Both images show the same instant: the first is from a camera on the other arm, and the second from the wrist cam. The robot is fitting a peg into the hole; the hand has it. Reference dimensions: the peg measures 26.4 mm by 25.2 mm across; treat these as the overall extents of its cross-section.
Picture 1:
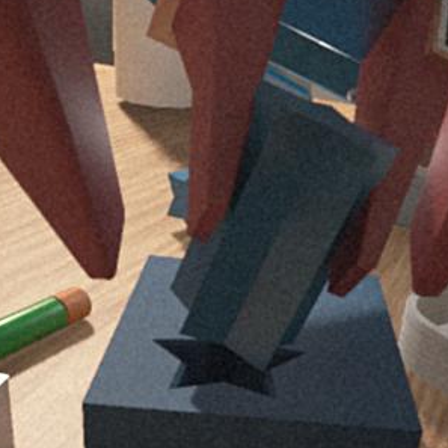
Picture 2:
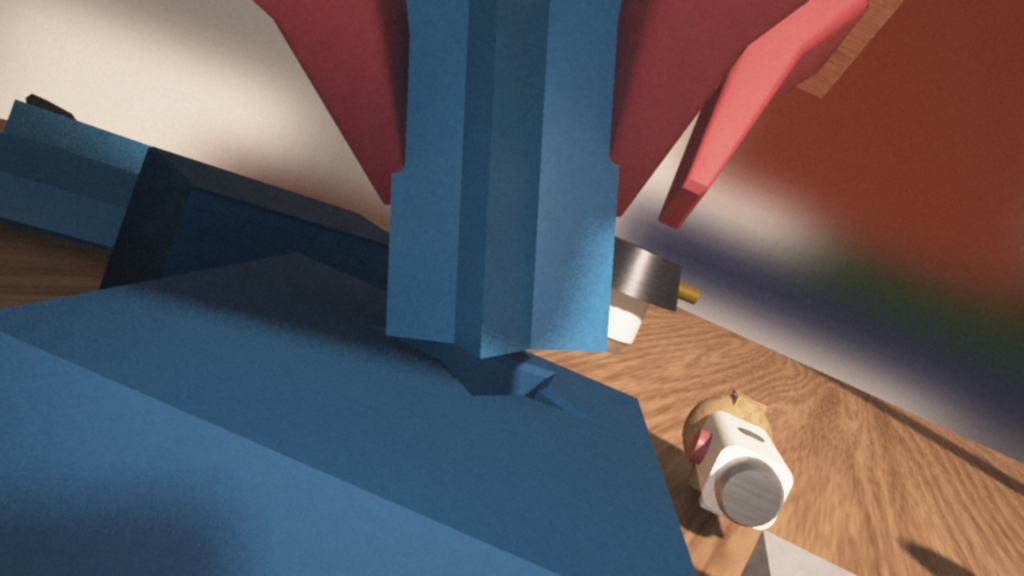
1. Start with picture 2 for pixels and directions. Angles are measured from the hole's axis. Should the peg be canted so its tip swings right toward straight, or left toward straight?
Left
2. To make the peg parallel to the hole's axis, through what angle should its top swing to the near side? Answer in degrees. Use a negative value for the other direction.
1
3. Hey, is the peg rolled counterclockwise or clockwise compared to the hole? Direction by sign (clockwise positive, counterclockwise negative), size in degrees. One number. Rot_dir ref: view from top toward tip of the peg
4
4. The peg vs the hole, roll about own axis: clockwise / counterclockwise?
clockwise
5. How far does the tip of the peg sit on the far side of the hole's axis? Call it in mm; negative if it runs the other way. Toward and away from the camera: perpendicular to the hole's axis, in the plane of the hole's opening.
-3.9
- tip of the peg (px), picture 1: (229, 326)
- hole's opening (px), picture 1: (227, 358)
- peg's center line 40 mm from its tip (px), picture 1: (324, 131)
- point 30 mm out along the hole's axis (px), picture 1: (237, 203)
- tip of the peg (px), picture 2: (499, 337)
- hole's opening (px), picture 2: (487, 365)
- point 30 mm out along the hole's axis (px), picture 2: (579, 147)
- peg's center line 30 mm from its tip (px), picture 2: (512, 89)
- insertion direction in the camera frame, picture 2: [-0.39, 0.91, 0.13]
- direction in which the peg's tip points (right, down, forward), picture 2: [-0.05, 0.99, 0.11]
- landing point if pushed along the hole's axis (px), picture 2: (485, 372)
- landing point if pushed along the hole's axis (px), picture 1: (227, 348)
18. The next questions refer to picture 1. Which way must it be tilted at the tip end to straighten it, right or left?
right
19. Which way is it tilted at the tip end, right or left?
left
